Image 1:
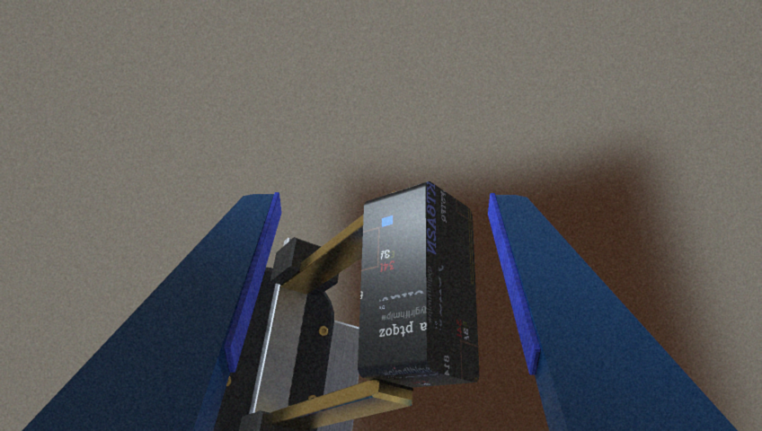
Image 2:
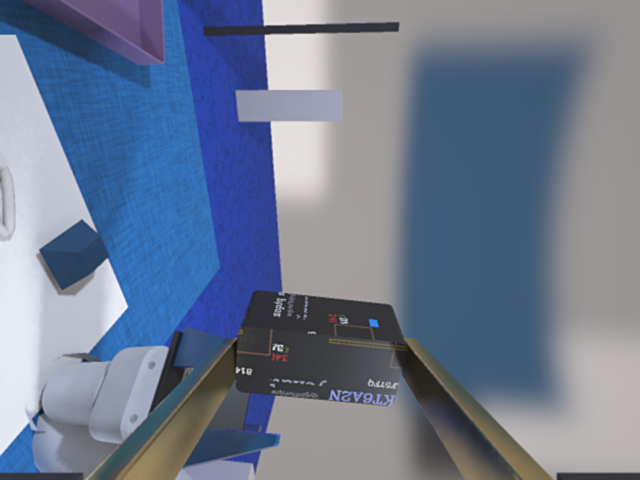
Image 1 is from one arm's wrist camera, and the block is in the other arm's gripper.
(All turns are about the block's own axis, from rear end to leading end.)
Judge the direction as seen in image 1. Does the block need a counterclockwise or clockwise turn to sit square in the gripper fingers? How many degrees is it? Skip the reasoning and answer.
7.0° clockwise
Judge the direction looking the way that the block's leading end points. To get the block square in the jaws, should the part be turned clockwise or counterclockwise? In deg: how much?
7.0° counterclockwise
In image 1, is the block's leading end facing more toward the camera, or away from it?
Toward
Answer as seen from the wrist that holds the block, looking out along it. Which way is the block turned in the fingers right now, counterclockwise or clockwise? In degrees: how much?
7.0° clockwise
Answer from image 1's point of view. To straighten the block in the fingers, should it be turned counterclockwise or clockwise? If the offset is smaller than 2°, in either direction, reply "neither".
Clockwise
